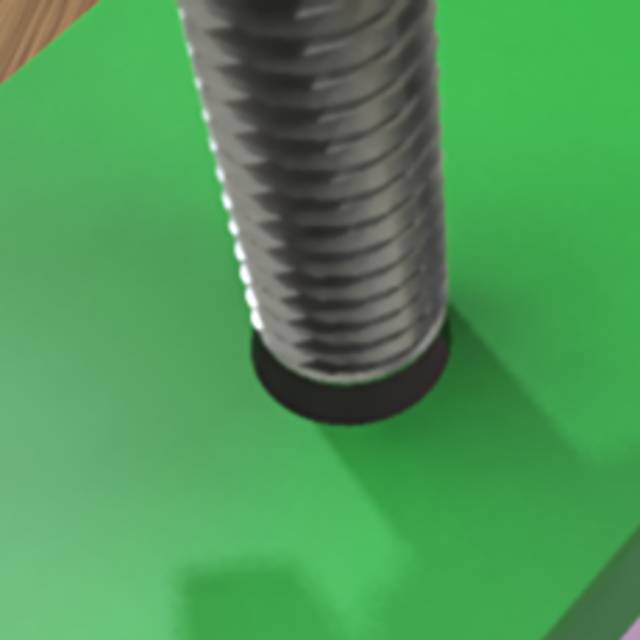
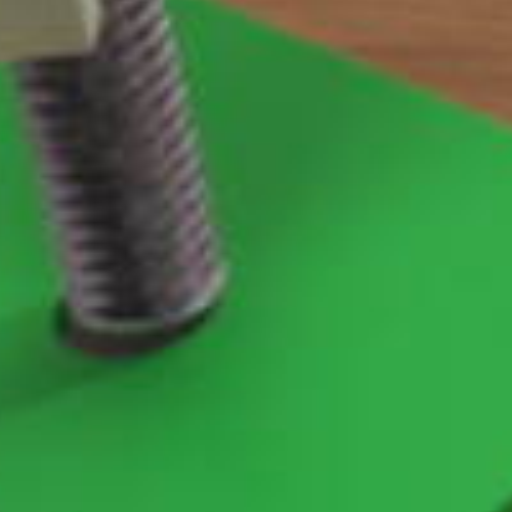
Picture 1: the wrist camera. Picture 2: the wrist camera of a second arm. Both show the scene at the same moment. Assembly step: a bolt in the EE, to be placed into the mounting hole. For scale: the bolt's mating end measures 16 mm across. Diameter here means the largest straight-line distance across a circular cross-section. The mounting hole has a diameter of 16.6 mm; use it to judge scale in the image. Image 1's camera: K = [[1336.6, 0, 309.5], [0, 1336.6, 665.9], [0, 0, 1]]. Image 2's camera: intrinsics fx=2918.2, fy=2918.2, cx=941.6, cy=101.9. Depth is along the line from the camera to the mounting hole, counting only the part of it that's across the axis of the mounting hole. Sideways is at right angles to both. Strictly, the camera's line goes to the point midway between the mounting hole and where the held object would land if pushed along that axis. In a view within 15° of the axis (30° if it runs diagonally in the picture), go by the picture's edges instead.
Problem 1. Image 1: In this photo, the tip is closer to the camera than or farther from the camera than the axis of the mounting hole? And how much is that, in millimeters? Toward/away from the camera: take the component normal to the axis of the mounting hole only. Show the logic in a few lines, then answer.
Image 1: tip at (351, 309), mounting hole at (350, 341)
Image 2: tip at (148, 291), mounting hole at (136, 307)
Let g be the gap along the axis, d the offset away from image 1's camera, and s the offset to the right in image 1
s ≈ 0.3 mm
In image 1 it looks 2.5 mm out along the axis: 0.61 g + 0.79 d = 2.5
In image 2 it looks 1.2 mm out along the axis: 0.82 g - 0.14 d - 0.55 s = 1.2
Solving: g = 1.9 mm, d = 1.7 mm
Final answer: farther, 1.7 mm
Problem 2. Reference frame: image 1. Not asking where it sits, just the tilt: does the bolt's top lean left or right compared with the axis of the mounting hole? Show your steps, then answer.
Tip at (351, 309)
20 mm back along its center line: (324, 119)
If it were straight, that would be at (336, 118)
The difference has a component of 12.2 px left
At about 14.82 px/mm, that's 12.2 / 14.82 = 0.8 mm
Its top leans asin(0.8 / 20) = 2° that way, so its tip points right
Final answer: left
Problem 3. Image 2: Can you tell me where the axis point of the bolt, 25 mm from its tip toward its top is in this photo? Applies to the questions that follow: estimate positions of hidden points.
(98, 76)
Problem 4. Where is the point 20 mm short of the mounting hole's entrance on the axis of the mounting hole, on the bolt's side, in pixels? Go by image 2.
(95, 142)
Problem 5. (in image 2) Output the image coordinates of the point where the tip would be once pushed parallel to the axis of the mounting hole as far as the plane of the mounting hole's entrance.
(151, 307)
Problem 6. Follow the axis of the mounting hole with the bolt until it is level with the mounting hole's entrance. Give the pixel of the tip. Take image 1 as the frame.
(353, 325)
